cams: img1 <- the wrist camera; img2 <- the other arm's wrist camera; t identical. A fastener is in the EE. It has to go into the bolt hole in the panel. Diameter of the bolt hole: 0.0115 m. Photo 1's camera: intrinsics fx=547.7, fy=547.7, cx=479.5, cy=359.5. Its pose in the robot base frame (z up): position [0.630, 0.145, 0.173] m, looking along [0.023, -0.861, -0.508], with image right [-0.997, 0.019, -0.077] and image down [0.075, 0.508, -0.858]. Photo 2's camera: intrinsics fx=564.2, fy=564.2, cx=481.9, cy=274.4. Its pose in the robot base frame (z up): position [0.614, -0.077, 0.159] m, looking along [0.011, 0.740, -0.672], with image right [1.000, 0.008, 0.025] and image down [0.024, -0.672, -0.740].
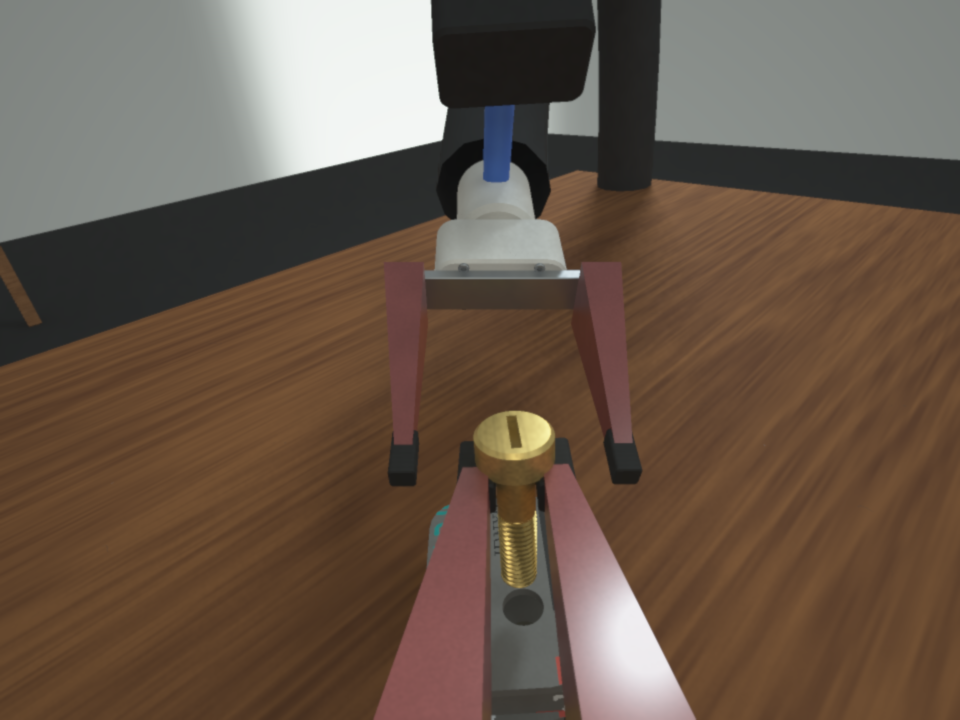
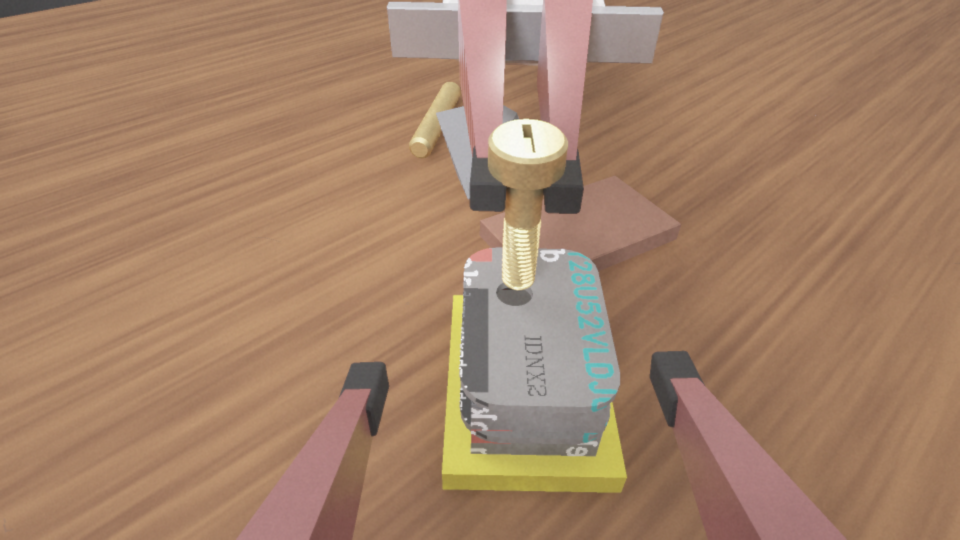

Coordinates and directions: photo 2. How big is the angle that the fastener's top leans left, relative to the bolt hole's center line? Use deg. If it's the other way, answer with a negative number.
+1
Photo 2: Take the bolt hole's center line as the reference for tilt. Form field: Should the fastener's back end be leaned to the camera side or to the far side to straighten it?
The back end should be leaned 3° to the far side.
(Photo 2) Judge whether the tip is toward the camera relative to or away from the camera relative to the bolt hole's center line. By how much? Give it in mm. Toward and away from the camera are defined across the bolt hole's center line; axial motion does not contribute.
toward, 3.4 mm
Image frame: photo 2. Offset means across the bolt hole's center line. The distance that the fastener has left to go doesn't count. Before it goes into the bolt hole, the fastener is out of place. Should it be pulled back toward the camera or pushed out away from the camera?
Pushed out
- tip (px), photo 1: x=518, y=574
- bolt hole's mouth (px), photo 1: x=523, y=606
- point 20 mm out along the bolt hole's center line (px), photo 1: x=520, y=557
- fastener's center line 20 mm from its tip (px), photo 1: x=517, y=519
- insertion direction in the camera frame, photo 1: [0.08, 0.86, 0.51]
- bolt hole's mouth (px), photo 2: x=514, y=292
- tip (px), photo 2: x=518, y=278
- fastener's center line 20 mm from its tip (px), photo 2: x=522, y=227
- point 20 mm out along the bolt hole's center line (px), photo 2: x=518, y=243
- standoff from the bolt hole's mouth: 9.2 mm
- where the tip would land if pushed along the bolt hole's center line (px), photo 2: x=516, y=300
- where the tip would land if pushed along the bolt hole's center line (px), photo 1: x=520, y=595
